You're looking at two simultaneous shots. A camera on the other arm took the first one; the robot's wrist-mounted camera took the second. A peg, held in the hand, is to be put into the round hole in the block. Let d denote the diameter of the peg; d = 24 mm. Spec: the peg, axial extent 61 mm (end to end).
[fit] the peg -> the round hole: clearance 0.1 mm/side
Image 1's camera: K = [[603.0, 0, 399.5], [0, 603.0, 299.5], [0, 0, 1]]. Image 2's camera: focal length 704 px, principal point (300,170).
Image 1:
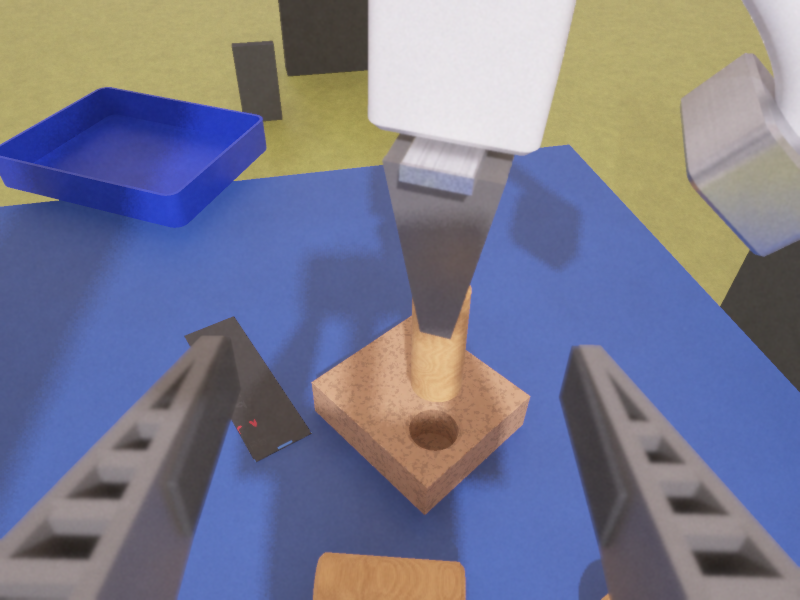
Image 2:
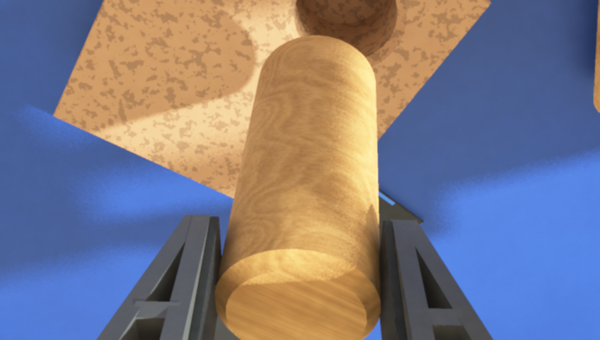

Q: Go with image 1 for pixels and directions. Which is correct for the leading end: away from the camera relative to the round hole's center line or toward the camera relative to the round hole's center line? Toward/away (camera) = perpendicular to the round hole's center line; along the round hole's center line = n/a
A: Away
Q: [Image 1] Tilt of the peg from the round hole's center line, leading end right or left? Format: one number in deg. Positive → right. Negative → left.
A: 1
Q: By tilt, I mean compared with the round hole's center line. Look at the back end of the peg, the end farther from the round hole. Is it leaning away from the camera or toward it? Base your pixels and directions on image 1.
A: Away
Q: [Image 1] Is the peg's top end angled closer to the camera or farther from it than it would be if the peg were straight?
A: It's angled farther from the camera.
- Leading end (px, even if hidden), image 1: (436,385)
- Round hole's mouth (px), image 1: (434,427)
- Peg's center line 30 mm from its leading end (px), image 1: (438,339)
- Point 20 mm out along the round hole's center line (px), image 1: (436,401)
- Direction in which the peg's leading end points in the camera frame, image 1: [0.00, 0.76, 0.65]
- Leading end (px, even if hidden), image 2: (317,81)
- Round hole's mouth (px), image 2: (345,20)
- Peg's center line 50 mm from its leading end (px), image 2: (300,262)
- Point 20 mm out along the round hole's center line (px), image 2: (346,63)
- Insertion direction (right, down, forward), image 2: [0.04, -0.62, 0.78]
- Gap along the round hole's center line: 24.5 mm
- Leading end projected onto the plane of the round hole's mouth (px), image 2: (319,26)
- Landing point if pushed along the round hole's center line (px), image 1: (433,416)
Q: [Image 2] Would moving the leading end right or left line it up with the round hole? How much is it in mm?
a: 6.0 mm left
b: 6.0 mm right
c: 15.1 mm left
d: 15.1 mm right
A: b
